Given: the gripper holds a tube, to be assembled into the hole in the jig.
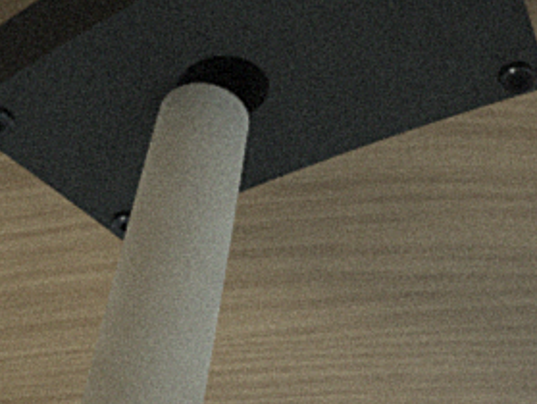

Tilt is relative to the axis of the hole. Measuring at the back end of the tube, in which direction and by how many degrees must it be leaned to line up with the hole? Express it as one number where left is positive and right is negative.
-11°
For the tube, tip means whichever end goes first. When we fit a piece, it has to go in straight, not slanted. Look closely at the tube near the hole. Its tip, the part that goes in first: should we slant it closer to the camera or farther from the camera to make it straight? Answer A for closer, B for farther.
A
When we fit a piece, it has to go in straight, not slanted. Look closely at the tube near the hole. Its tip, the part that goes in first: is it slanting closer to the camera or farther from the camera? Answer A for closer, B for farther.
B
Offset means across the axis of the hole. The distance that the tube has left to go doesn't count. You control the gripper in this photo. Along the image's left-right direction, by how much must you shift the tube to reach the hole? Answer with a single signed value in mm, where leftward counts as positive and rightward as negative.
-4 mm
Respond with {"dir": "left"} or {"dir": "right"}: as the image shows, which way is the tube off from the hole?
{"dir": "left"}
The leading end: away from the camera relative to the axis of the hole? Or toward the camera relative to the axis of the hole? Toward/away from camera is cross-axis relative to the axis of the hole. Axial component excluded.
Away
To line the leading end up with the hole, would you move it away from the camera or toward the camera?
Toward
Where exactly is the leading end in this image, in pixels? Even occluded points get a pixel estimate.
(204, 118)
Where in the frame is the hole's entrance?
(222, 89)
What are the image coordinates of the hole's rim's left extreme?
(176, 93)
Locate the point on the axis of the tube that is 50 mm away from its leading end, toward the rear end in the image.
(150, 364)
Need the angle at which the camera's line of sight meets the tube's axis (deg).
40 degrees
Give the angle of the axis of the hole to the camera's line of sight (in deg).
43 degrees
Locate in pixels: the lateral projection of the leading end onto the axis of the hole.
(224, 101)
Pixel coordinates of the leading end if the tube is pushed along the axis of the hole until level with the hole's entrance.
(202, 106)
